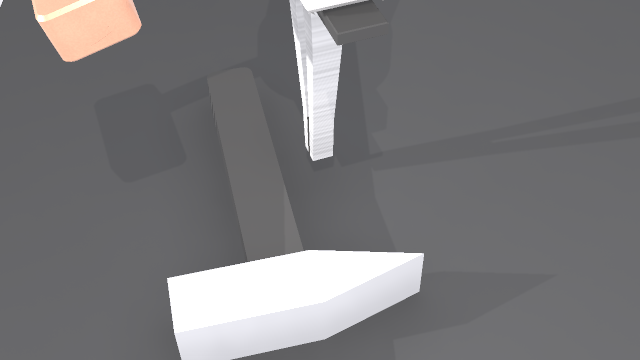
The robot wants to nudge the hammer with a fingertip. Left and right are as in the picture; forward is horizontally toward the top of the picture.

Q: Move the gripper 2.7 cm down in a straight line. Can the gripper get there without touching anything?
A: No
